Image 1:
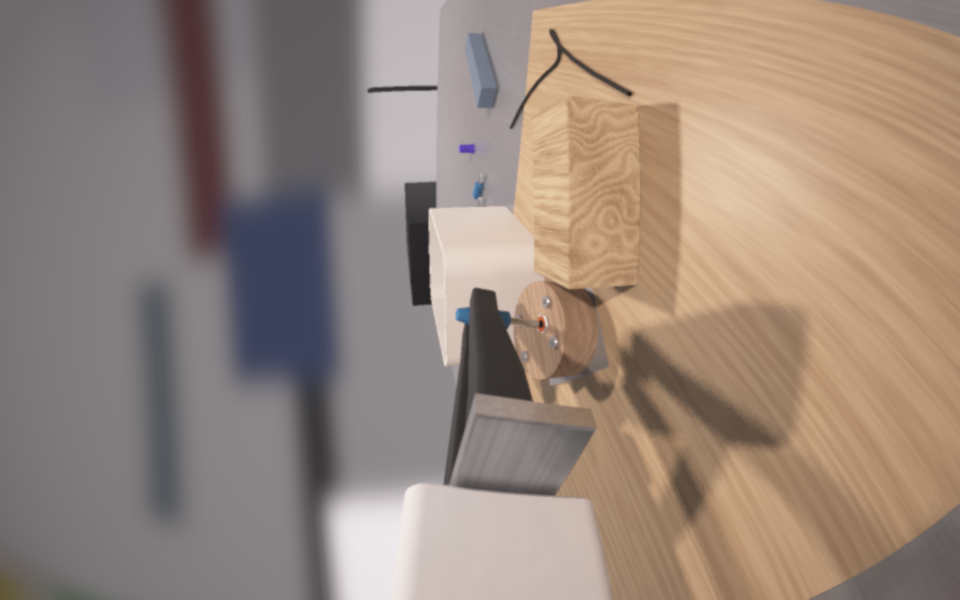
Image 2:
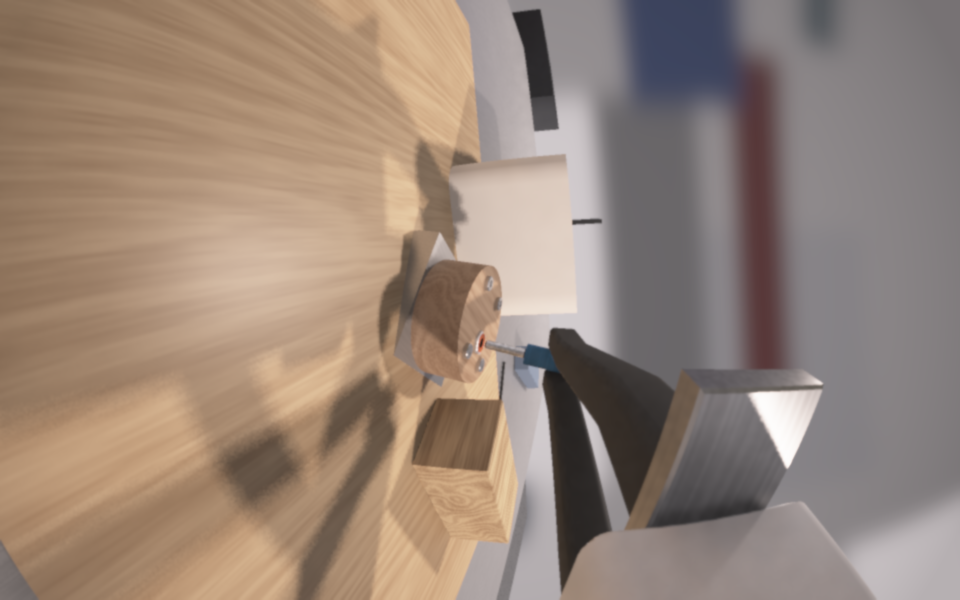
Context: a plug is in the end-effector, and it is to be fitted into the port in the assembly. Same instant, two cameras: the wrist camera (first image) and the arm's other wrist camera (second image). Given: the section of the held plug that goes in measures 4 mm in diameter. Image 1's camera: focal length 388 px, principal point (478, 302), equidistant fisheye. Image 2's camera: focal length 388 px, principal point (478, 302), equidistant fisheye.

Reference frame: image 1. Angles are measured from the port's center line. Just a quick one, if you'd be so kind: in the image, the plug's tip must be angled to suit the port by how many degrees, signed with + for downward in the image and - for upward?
-7°
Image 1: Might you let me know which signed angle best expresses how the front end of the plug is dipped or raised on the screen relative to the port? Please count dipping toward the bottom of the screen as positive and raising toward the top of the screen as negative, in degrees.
+7°
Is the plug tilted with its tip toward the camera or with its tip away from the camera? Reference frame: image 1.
It's tilted 2° with its tip toward the camera.
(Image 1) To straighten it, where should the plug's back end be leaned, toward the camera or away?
It should be leaned toward the camera.
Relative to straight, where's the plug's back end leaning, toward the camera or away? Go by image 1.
It's leaning away from the camera.
